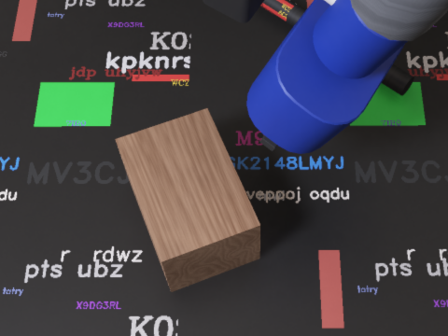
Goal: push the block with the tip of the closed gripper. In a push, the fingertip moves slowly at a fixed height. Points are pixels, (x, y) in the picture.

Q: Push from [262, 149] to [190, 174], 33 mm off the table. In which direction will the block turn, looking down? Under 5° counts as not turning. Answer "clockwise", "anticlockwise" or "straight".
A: anticlockwise
